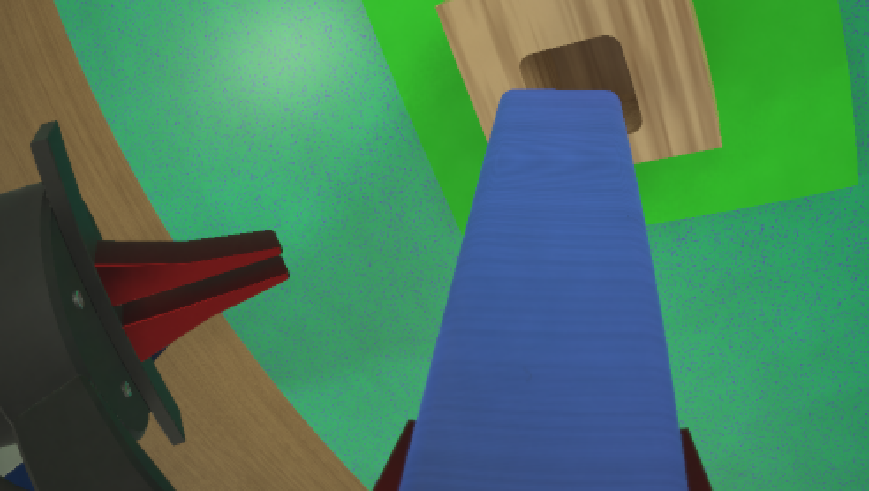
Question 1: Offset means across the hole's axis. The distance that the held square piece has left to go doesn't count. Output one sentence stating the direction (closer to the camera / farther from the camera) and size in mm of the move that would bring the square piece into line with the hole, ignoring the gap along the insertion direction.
Move it 4.3 mm closer to the camera.
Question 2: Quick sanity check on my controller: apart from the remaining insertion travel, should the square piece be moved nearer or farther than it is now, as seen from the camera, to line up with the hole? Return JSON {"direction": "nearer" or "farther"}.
{"direction": "nearer"}
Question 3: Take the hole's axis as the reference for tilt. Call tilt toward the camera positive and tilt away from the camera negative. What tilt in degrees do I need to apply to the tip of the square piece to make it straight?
+4°
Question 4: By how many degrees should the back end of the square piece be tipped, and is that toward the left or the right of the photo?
10°, toward the left.
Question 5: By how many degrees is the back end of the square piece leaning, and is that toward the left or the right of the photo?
10°, toward the right.
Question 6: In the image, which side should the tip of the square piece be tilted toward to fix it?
Right
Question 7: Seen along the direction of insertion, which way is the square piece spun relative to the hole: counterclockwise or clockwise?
It's spun clockwise.
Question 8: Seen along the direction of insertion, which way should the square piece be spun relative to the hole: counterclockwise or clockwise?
It should be spun counterclockwise.
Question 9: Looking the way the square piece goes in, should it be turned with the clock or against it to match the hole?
Against it
